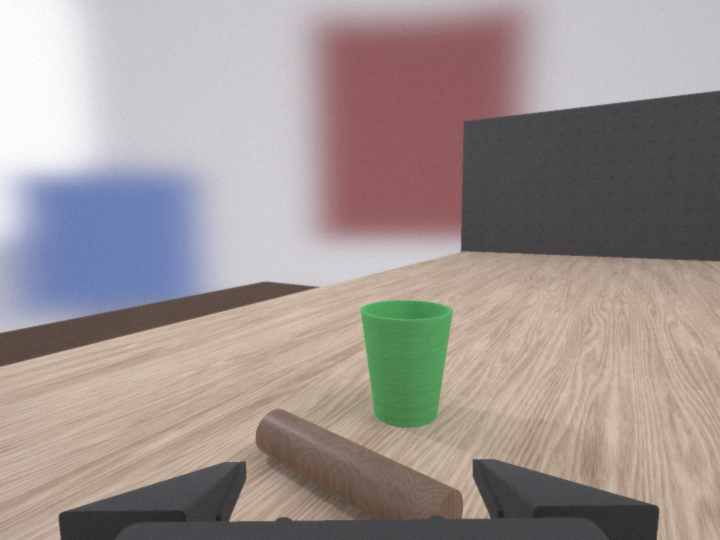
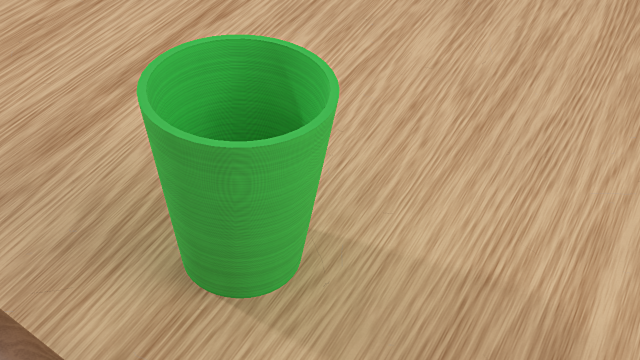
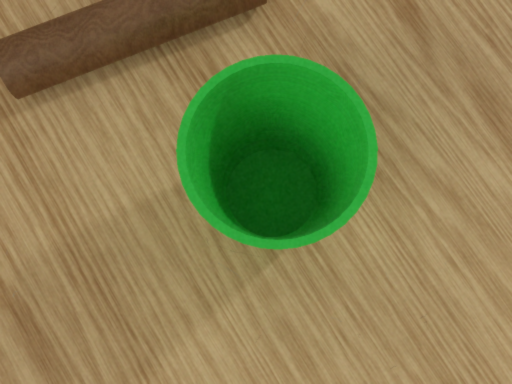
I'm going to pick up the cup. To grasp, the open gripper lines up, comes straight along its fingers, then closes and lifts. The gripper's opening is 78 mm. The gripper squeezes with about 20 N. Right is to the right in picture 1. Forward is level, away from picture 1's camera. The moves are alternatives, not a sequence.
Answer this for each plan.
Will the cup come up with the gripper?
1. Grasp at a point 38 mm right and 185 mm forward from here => No
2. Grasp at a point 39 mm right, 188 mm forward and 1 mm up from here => No
